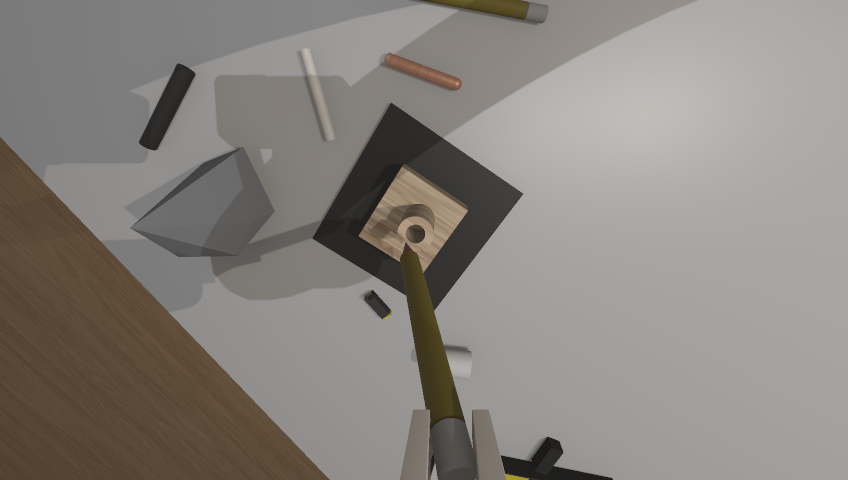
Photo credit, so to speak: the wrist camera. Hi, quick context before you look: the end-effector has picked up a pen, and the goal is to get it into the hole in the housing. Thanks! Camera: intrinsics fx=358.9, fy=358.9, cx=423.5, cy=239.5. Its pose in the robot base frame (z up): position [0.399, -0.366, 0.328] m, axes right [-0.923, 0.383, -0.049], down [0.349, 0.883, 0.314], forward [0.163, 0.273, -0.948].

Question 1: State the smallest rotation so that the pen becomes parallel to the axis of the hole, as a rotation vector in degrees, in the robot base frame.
[9, 8, 0]

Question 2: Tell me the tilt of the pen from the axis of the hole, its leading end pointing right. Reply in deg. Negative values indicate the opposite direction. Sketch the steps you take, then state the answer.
Leading end at [405, 243]
50 mm back along its center line: [415, 286]
If it were straight, that would be at [395, 277]
The difference has a component of 21.5 px right
At about 2.09 px/mm, that's 21.5 / 2.09 = 10.3 mm
Its rear end leans asin(10.3 / 50) = 12° that way, so its leading end points left
Answer: -12

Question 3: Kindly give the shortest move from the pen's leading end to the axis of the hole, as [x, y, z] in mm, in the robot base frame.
[-4.3, 1.4, 0.0]

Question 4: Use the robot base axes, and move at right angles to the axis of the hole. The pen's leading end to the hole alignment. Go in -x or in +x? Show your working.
Move right ≈ 4.3 mm, along [-0.79, 0.61, 0.00]
Move away from the camera ≈ -1.5 mm, along [0.61, 0.79, 0.00]
x: 4.3 × -0.79 + -1.5 × 0.61 = -4.3 mm
Answer: -x

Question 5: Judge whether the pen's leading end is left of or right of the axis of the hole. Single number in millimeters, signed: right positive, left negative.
-4.3

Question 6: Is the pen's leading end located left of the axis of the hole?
Yes

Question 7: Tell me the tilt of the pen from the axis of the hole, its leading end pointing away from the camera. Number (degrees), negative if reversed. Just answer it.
-3

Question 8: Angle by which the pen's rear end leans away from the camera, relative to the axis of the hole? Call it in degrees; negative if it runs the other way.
3

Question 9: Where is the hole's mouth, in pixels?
[415, 234]

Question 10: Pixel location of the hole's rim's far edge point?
[413, 242]

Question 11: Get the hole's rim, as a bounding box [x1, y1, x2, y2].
[405, 224, 425, 243]

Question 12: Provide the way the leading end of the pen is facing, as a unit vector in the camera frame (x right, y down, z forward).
[-0.14, -0.40, 0.90]

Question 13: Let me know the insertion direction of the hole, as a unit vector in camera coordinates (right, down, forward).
[0.05, -0.31, 0.95]

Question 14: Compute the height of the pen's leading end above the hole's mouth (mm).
18.3 mm

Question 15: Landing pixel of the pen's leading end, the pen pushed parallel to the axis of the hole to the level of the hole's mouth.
[408, 234]

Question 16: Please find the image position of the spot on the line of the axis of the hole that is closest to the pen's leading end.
[413, 243]
